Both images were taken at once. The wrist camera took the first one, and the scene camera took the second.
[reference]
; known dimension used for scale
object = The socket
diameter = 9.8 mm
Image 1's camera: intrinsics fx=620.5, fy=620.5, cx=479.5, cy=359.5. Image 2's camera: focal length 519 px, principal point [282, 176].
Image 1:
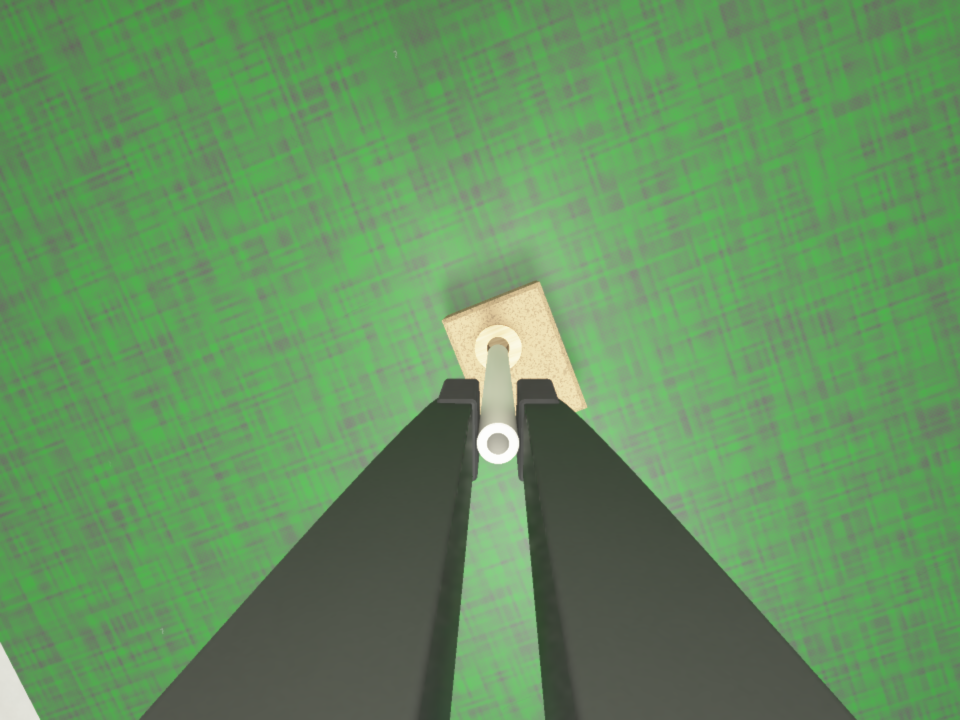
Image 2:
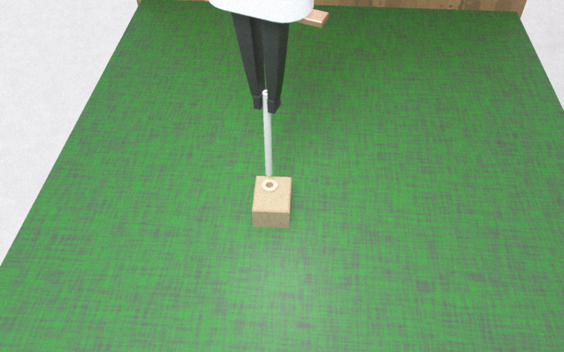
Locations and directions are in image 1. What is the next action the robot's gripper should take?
It's lined up and straight, so push it straight in.

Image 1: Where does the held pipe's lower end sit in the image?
[497, 354]

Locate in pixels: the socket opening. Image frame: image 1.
[498, 348]

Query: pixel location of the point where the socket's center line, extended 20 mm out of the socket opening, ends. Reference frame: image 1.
[498, 354]

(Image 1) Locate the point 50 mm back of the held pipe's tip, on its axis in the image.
[497, 377]

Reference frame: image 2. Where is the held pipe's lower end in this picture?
[269, 173]

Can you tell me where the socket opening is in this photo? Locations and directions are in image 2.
[269, 184]

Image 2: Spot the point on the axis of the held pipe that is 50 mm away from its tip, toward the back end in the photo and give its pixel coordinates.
[268, 143]

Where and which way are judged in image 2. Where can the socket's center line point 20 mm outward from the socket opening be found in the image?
[269, 173]

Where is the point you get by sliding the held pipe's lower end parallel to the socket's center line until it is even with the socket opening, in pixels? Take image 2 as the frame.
[269, 184]

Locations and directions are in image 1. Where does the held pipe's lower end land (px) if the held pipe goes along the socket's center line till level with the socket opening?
[497, 348]

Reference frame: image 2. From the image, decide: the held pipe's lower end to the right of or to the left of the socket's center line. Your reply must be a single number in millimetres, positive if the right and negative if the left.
0
